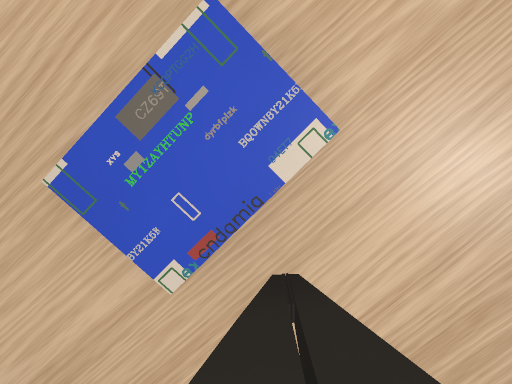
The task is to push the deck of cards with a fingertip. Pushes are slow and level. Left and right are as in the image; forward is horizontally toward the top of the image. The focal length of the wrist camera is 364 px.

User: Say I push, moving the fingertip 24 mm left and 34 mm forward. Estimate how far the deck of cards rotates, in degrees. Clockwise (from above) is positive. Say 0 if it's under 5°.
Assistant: 0

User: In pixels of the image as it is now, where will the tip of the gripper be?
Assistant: (220, 194)

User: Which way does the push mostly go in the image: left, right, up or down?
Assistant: up

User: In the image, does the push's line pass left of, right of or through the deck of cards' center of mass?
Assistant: Through it
